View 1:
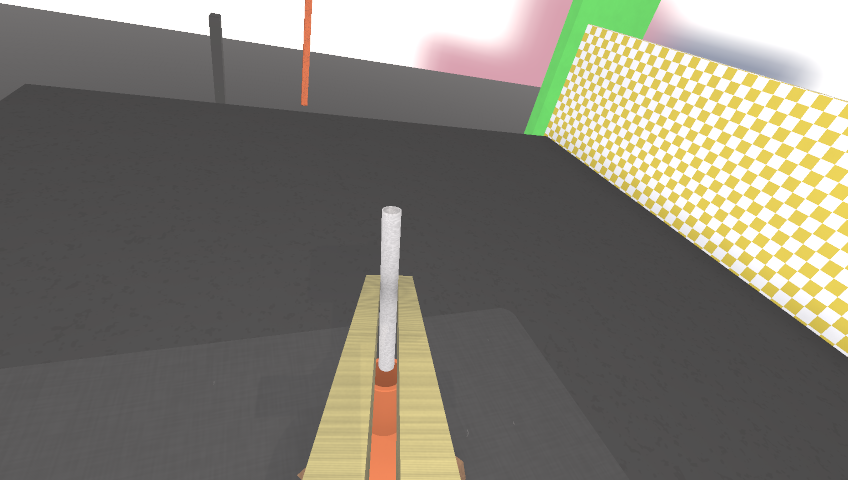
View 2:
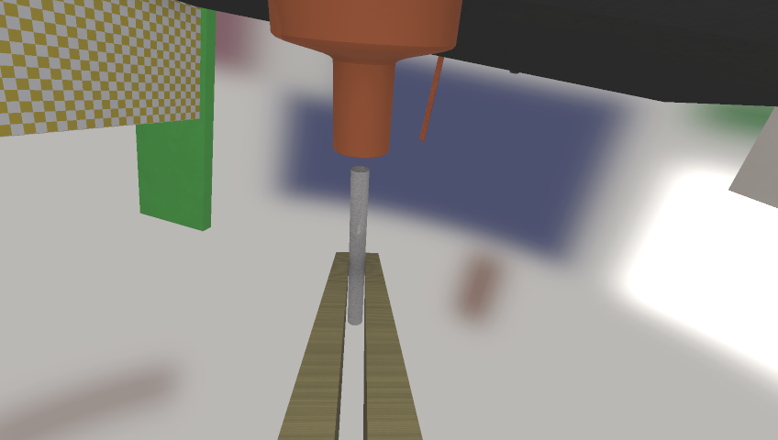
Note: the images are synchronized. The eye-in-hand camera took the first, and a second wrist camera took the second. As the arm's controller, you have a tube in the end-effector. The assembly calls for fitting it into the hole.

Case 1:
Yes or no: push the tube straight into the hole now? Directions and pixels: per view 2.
Yes. It's lined up and straight, so push it straight in.
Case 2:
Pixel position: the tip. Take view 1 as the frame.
[386, 365]
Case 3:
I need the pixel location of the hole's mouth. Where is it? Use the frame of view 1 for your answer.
[385, 373]
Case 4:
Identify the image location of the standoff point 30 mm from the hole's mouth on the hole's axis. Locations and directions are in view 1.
[387, 323]
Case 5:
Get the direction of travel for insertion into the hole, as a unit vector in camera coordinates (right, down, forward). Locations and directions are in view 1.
[-0.07, 0.88, 0.47]
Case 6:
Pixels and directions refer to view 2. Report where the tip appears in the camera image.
[360, 169]
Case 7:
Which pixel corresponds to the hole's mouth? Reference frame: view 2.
[361, 149]
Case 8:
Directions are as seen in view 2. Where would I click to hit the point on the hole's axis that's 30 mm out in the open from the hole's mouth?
[358, 218]
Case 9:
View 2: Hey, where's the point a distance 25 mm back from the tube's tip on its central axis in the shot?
[358, 225]
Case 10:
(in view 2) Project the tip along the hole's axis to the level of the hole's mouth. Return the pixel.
[360, 151]
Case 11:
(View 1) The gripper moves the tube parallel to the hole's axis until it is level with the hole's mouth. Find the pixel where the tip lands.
[386, 376]
